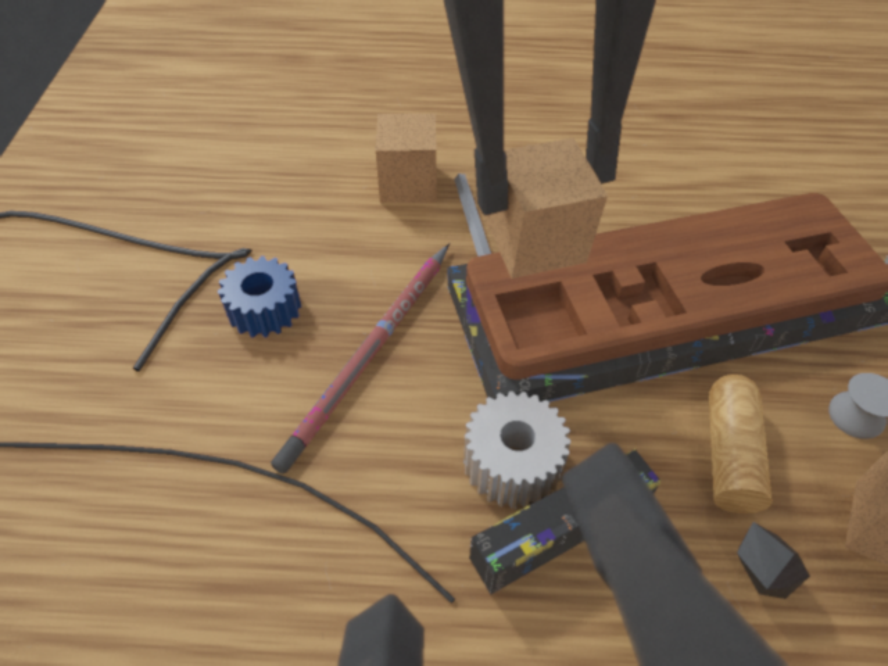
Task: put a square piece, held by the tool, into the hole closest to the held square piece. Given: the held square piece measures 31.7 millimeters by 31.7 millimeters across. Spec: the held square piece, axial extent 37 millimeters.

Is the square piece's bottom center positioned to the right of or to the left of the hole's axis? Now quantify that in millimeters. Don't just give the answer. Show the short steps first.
Bottom at (535, 241), hole at (539, 313)
Gap along the axis ≈ 41.1 mm
Pushed straight in, it lands at (525, 306)
Its miss has a component of 15.2 px to the left
Scale that way ≈ 2.25 px/mm
Offset = 15.2 / 2.25 = 6.8 mm
So: 6.8 mm left
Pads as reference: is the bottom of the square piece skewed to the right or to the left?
left
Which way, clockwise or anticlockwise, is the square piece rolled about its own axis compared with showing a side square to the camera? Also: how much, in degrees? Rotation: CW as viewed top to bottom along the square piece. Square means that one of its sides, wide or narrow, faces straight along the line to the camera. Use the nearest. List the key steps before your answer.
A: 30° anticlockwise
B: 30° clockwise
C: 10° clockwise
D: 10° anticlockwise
Across its bottom, its midline runs from (498, 248) to (571, 233)
Square to the camera, that would run from (496, 233) to (574, 248)
So it's rolled about 30° anticlockwise
So: A
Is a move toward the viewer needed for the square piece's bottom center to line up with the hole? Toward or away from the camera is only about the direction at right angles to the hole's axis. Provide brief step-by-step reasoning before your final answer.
Bottom at (535, 241), hole at (539, 313)
Gap along the axis ≈ 41.1 mm
Pushed straight in, it lands at (525, 306)
Its miss has a component of 5.0 px away from the viewer
Scale that way ≈ 1.71 px/mm
Offset = 5.0 / 1.71 = 2.9 mm
So: yes
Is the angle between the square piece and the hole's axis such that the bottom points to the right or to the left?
left
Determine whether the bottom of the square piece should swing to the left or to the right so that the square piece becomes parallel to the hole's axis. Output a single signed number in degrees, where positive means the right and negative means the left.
3
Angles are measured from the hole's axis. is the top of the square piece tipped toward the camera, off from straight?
yes
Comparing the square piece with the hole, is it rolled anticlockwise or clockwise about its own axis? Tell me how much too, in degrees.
2° anticlockwise
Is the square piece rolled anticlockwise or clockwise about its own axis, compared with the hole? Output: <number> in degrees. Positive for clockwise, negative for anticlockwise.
-2
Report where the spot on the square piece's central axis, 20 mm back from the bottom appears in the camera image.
(543, 205)
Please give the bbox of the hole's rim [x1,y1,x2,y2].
[494, 281, 587, 349]
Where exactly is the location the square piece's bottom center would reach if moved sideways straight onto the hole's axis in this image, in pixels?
(551, 248)
